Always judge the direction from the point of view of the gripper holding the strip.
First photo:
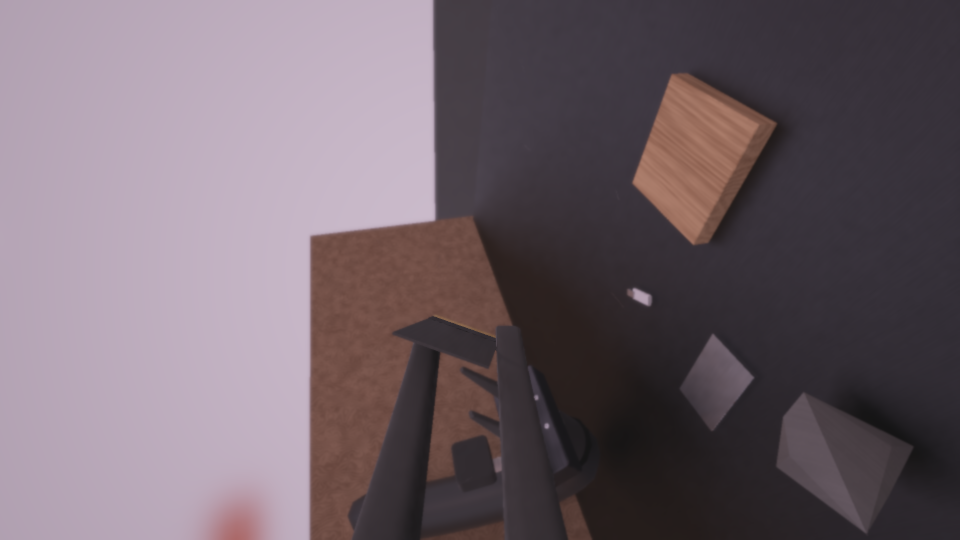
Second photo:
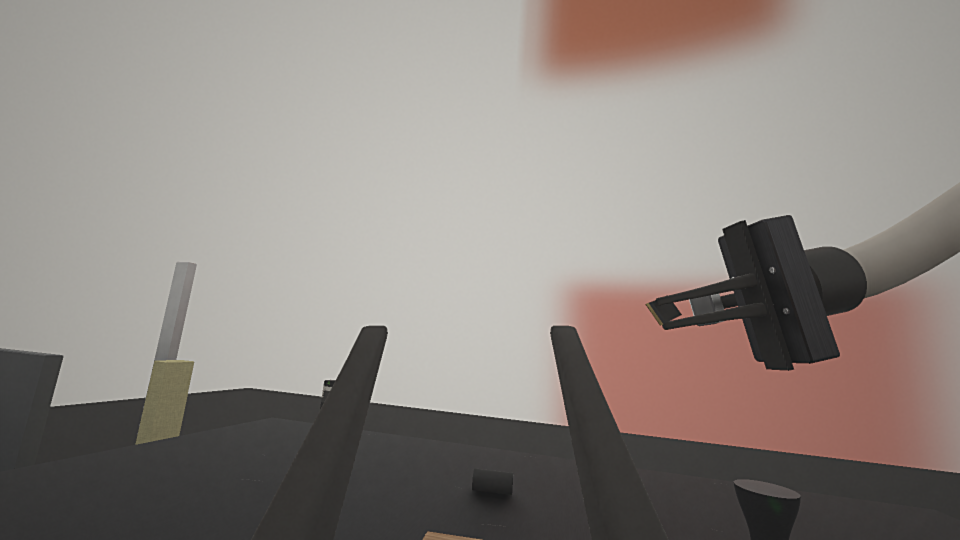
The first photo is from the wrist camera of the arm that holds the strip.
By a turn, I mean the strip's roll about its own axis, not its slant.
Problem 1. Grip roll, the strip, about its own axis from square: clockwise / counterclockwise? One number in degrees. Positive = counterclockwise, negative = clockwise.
-18.6

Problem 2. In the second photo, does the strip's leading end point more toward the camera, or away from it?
toward

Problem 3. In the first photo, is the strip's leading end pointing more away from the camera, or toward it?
away
